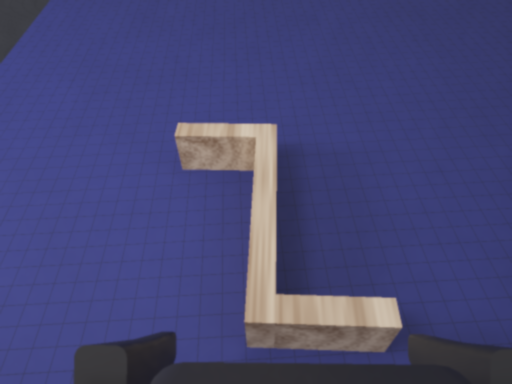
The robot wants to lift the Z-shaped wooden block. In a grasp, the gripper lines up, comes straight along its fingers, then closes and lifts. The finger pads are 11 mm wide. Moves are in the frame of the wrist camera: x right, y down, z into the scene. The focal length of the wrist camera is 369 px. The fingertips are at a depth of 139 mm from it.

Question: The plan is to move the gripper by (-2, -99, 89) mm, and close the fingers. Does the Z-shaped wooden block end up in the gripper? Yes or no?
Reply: No

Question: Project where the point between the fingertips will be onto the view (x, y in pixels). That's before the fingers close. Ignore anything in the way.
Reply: (273, 126)

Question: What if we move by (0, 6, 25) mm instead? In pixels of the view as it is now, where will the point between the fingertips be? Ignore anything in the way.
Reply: (286, 336)

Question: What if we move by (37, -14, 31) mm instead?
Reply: (365, 287)

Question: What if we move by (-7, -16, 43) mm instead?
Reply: (268, 278)
